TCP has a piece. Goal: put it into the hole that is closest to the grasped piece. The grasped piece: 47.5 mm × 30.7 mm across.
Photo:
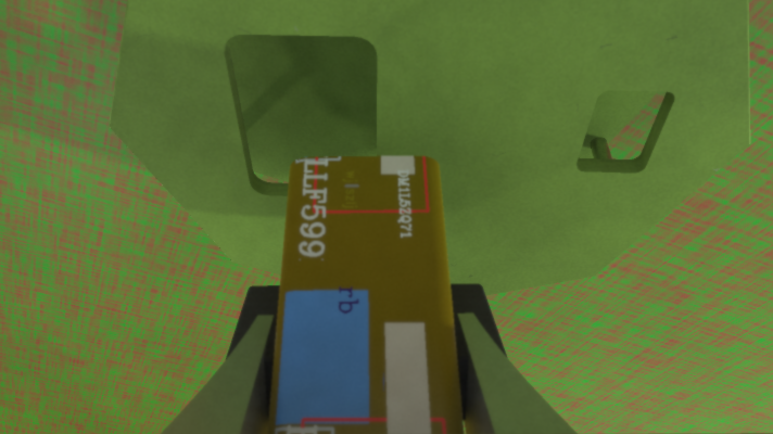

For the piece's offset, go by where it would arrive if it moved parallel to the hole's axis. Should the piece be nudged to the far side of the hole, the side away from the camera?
No
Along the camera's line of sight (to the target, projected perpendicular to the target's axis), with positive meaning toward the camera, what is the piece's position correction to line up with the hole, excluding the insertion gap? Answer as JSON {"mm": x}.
{"mm": 13.0}
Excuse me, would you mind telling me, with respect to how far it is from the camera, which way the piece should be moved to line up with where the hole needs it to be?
Nearer the camera
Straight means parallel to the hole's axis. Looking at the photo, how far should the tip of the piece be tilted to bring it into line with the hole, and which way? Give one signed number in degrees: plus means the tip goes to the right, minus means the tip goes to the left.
4°
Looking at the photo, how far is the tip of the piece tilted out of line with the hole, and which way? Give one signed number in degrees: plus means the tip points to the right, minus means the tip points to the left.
-4°
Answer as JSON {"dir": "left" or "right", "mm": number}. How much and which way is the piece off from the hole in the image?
{"dir": "right", "mm": 15.8}
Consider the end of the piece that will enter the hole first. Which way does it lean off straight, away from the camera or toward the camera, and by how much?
Toward the camera, 7°
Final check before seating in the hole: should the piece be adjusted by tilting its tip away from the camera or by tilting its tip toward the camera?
It should be adjusted by tilting its tip 7° away from the camera.
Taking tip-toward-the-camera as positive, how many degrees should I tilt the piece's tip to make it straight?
-7 degrees
